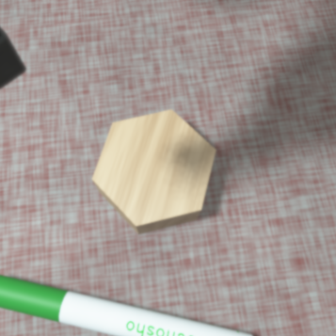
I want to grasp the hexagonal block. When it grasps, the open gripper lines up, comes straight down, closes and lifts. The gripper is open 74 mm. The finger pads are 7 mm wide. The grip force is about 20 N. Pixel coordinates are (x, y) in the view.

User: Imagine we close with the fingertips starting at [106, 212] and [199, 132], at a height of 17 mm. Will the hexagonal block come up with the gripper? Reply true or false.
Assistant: true
